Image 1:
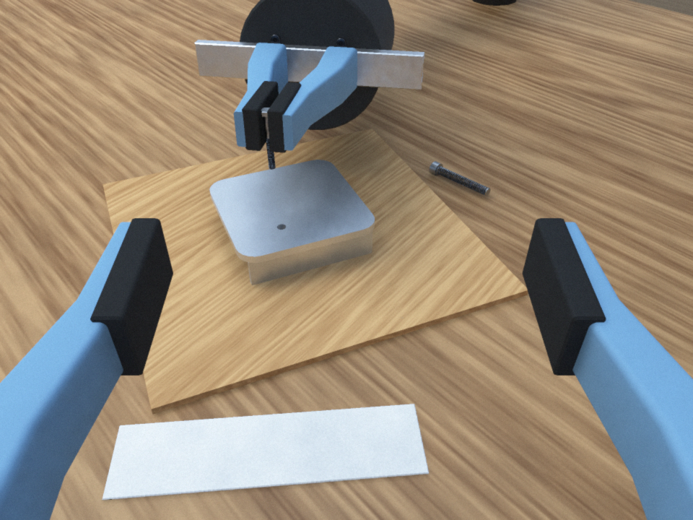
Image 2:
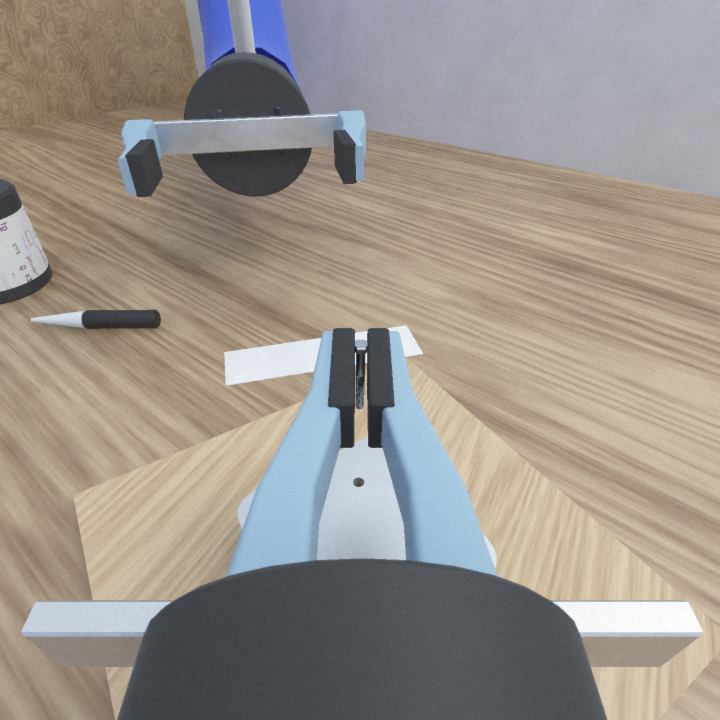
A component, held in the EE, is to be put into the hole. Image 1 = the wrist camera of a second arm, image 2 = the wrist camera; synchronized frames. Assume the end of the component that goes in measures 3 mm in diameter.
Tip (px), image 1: [272, 168]
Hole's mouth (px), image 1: [281, 226]
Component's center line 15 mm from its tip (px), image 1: [268, 136]
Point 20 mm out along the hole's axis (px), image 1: [278, 191]
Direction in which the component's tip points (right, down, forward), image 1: [0.02, 0.80, 0.61]
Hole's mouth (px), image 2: [358, 482]
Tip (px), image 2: [359, 406]
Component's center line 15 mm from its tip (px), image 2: [360, 373]
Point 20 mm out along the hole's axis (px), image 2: [358, 446]
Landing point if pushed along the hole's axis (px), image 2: [359, 472]
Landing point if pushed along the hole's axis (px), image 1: [278, 232]

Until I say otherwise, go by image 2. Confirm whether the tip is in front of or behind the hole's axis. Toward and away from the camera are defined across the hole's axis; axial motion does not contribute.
Behind

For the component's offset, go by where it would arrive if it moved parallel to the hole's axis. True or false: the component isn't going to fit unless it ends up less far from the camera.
True

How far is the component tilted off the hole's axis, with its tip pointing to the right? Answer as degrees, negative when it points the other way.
-1

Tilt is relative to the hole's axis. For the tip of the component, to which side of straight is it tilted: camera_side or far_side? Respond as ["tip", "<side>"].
["tip", "far_side"]

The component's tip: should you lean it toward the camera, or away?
toward

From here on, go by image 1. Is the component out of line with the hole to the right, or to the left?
left

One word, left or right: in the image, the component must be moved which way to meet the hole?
right
